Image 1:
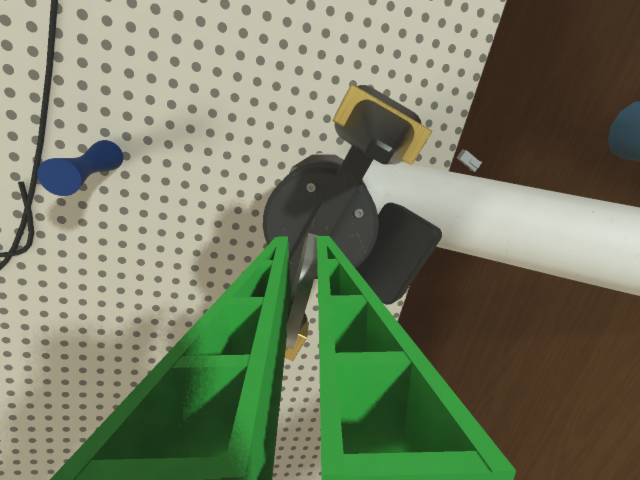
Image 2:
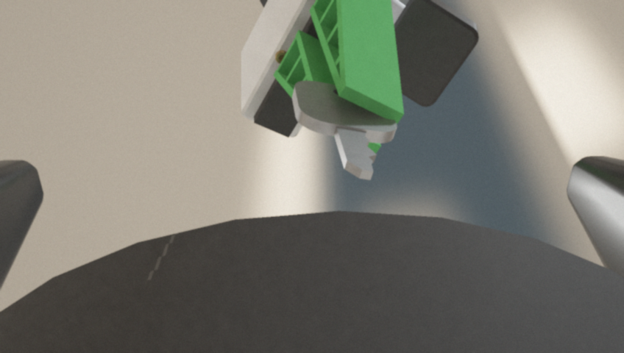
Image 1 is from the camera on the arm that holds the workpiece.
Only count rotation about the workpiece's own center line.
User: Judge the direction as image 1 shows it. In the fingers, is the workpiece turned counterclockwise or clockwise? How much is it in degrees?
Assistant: 16° clockwise
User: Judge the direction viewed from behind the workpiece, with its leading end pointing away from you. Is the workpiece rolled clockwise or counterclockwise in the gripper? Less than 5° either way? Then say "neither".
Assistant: Clockwise
